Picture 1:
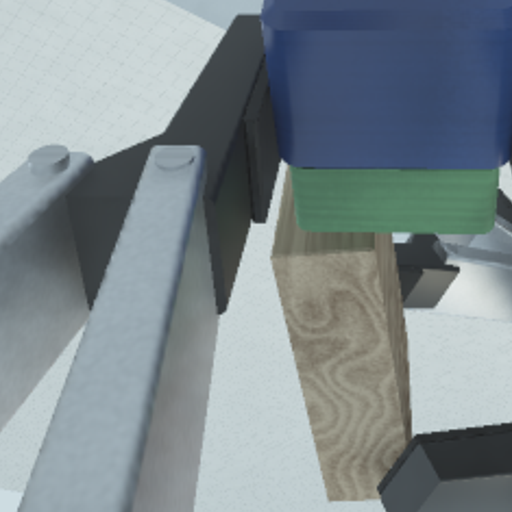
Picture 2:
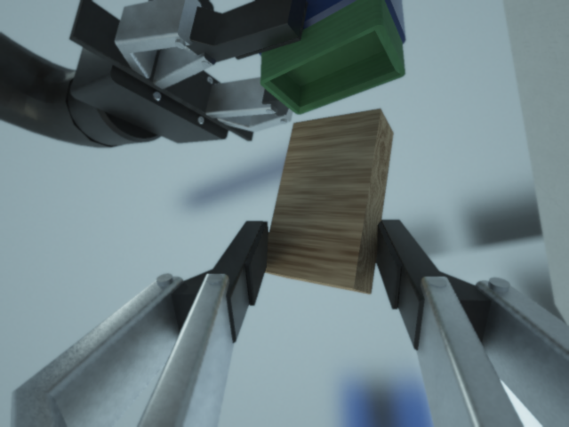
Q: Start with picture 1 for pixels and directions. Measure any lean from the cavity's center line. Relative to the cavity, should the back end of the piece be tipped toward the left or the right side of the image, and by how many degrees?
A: Toward the left side, 5.5 degrees
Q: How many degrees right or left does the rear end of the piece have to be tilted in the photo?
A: 5.5° left.
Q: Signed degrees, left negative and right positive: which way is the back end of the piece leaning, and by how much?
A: +5.5°
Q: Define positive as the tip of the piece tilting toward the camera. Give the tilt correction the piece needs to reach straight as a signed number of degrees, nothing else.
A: 9.9
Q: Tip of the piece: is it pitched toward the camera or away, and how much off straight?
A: Away, 9.9°
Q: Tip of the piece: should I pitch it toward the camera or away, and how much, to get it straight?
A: Toward, 9.9°
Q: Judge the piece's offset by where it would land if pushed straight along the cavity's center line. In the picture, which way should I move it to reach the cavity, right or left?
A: right
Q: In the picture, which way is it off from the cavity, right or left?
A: left
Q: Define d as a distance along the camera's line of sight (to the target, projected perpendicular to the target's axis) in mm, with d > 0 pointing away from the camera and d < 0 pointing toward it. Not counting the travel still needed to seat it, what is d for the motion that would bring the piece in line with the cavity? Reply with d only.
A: 1
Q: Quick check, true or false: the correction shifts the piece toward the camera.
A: False
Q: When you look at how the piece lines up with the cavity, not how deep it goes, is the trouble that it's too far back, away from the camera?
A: No
